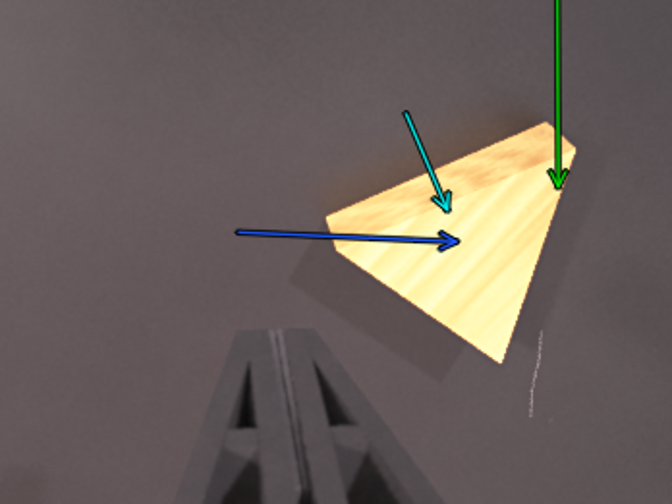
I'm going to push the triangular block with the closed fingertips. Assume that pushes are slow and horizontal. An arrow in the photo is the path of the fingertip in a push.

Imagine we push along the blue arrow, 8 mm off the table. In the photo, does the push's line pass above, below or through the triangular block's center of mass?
Through it

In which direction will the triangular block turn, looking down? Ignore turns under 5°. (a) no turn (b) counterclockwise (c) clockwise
a
